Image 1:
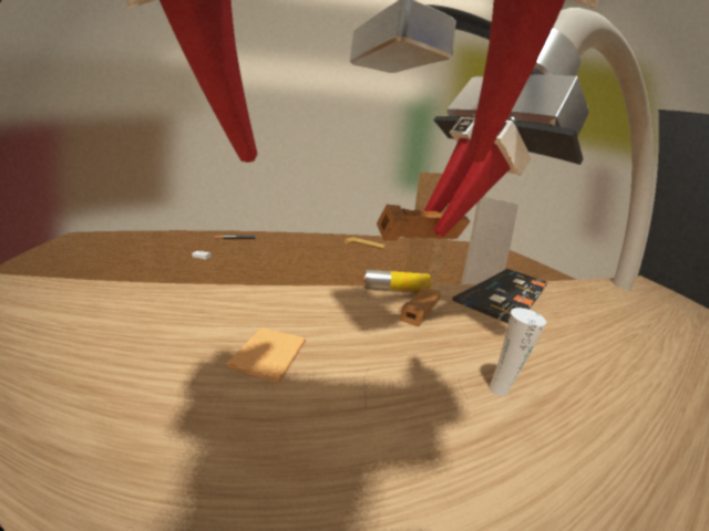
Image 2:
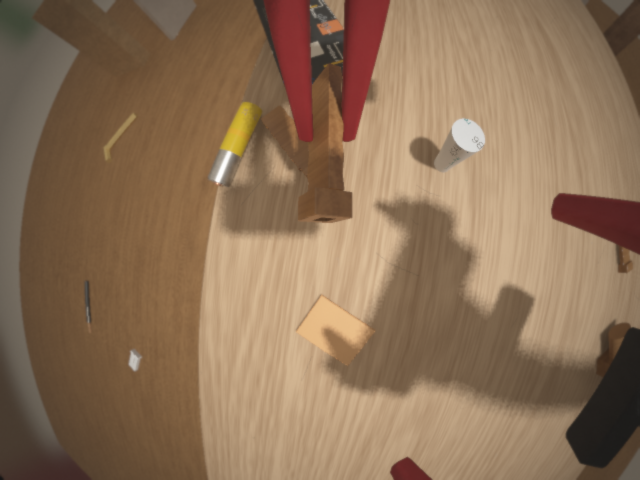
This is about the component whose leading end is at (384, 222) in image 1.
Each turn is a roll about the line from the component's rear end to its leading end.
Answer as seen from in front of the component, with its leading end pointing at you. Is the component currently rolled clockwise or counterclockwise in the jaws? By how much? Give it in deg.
27° clockwise
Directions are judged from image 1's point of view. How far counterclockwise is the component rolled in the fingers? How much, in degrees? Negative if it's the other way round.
-27
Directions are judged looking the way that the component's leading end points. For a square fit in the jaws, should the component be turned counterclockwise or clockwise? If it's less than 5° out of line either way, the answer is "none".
clockwise
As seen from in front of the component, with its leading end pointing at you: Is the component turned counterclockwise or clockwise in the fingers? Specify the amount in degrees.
27° clockwise
